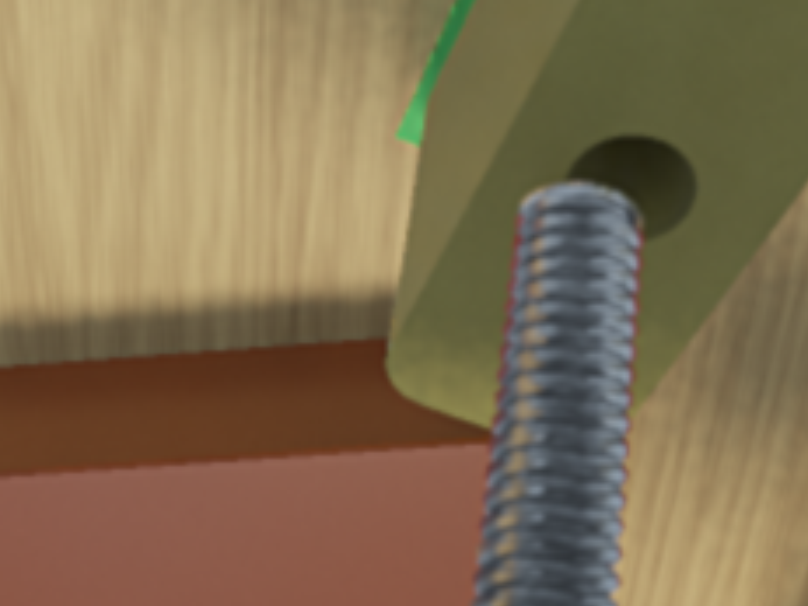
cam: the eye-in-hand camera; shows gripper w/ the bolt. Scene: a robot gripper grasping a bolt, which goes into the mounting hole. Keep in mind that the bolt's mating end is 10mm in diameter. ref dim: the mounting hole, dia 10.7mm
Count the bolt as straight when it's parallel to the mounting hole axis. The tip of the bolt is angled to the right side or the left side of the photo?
It is angled to the right side.
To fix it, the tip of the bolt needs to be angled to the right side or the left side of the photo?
It needs to be angled to the left side.
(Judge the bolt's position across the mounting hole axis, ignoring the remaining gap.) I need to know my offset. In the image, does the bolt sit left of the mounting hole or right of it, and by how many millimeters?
Left of it, 4 mm
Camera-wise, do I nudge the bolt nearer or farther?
farther
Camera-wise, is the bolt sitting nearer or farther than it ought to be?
nearer
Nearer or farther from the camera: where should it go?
farther
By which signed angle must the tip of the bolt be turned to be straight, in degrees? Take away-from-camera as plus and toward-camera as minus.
+17°
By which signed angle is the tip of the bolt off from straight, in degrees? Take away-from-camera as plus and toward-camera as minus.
-17°
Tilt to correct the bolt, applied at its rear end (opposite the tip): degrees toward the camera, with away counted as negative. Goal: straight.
17°
